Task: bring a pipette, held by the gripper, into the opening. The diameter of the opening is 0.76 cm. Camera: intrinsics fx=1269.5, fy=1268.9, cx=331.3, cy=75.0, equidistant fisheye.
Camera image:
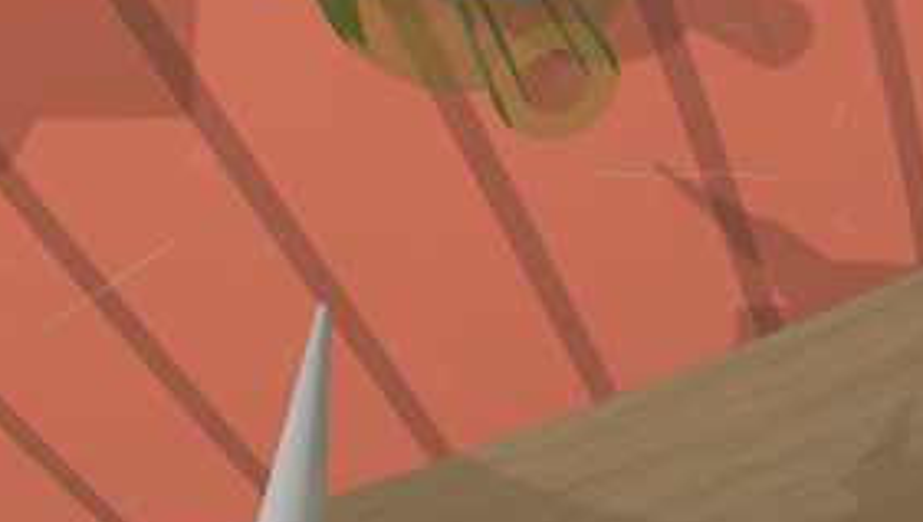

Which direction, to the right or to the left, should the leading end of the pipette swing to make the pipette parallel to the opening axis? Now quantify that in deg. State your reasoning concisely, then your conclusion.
Leading end at [324, 308]
30 mm back along its center line: [295, 503]
If it were straight, that would be at [349, 501]
The difference has a component of 51.9 px to the left
At about 10.81 px/mm, that's 51.9 / 10.81 = 4.8 mm
Its rear end leans asin(4.8 / 30) = 9° that way, so its leading end points to the right
Final answer: Left, 9°
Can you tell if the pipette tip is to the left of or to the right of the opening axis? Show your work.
Leading end at [324, 308], opening at [555, 82]
Gap along the axis ≈ 3.8 mm
Pushed straight in, it lands at [322, 287]
Its miss has a component of 282.8 px to the left
Scale that way ≈ 9.21 px/mm
Offset = 282.8 / 9.21 = 30.7 mm
Final answer: Left
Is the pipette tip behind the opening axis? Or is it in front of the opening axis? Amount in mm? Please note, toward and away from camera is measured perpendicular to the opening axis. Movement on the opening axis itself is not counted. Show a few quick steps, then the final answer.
Leading end at [324, 308], opening at [555, 82]
Gap along the axis ≈ 3.8 mm
Pushed straight in, it lands at [322, 287]
Its miss has a component of 132.4 px away from the viewer
Scale that way ≈ 7.74 px/mm
Offset = 132.4 / 7.74 = 17.1 mm
Final answer: Behind, 17.1 mm
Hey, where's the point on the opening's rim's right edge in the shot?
[589, 72]
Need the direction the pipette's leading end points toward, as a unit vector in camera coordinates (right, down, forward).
[0.08, -0.45, 0.89]
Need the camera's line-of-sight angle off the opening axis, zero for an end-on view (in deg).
30°
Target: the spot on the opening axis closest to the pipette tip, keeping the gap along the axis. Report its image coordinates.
[564, 99]
